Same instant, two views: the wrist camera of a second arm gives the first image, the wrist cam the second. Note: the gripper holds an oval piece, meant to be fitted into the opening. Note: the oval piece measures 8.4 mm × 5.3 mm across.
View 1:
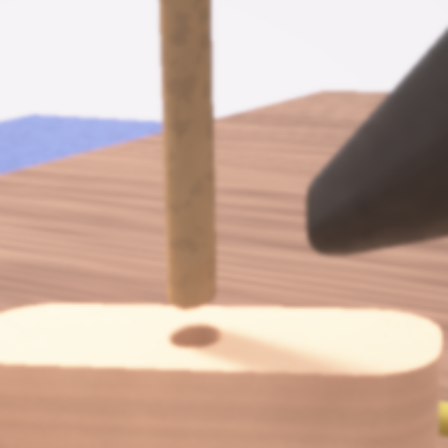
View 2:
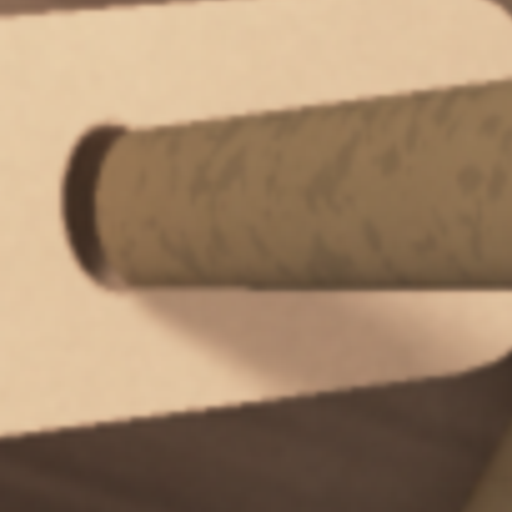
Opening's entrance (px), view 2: [118, 208]
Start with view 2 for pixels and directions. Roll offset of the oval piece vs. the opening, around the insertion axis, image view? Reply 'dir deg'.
cw 5
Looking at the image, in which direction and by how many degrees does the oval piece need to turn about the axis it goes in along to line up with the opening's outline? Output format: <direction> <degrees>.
counterclockwise 5
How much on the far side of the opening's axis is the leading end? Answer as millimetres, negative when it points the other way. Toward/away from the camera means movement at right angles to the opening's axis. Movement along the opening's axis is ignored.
-0.3
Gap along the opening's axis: 4.1 mm
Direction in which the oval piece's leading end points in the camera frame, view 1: [0.05, 0.94, 0.35]
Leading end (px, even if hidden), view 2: [139, 209]
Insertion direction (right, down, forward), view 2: [-0.36, 0.03, 0.93]
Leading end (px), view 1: [192, 300]
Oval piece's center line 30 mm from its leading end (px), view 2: [389, 192]
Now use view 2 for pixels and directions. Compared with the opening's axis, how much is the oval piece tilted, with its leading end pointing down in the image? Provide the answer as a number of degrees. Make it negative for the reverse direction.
0
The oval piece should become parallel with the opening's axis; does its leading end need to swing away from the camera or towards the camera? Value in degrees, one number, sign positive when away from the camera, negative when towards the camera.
1
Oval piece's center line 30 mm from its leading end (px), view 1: [186, 29]
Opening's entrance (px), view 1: [196, 334]
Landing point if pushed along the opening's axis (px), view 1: [194, 335]
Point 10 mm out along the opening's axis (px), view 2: [184, 204]
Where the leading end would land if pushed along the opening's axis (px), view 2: [113, 210]
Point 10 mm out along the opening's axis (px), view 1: [193, 251]
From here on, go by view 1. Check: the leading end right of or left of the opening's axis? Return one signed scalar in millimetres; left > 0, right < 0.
0.3
